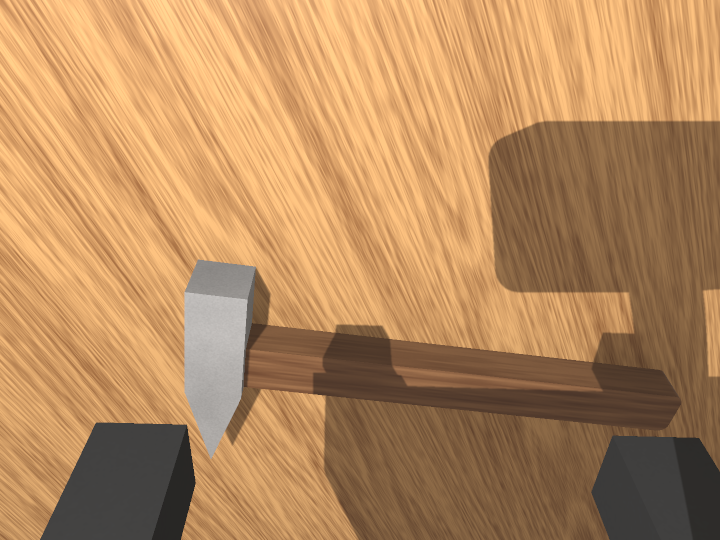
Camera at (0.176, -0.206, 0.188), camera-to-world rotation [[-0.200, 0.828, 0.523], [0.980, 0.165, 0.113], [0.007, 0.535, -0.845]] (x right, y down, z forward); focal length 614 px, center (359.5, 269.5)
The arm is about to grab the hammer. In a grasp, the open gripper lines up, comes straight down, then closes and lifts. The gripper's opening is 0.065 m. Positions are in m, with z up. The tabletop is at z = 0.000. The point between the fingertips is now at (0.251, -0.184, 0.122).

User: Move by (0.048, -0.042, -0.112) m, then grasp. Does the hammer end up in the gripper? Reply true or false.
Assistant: true

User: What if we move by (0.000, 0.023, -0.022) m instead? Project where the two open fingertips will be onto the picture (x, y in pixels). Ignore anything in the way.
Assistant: (339, 378) and (672, 387)

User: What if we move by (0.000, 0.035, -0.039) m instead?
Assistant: (395, 333) and (690, 342)
